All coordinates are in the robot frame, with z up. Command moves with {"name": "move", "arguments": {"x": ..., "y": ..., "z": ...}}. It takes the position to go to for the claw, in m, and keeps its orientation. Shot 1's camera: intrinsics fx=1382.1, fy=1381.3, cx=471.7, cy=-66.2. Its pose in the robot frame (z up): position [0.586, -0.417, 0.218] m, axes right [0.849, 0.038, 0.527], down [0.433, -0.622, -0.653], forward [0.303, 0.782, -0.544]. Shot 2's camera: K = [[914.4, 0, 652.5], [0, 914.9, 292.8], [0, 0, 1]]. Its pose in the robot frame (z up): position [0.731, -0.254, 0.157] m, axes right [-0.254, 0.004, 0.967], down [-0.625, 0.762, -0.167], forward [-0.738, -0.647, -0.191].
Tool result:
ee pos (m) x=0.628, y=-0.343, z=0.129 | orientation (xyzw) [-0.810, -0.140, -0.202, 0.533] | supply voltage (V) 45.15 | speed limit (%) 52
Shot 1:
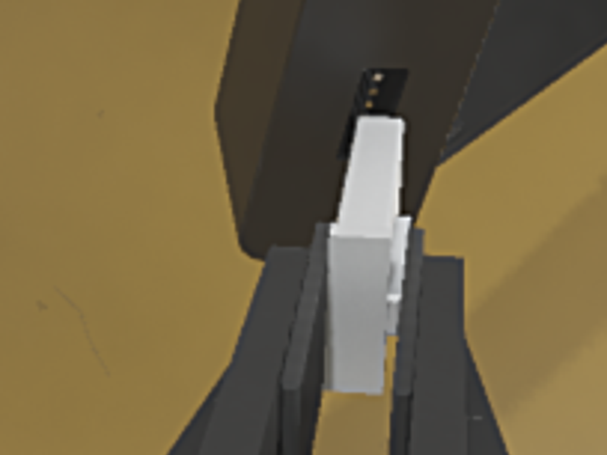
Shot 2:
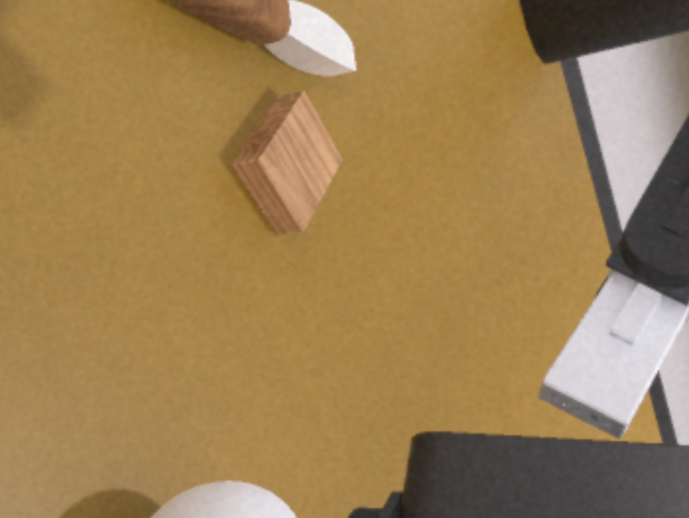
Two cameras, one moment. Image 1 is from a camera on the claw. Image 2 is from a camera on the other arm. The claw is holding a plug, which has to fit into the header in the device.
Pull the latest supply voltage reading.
45.15 V
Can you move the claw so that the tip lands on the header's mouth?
{"name": "move", "arguments": {"x": 0.626, "y": -0.337, "z": 0.131}}
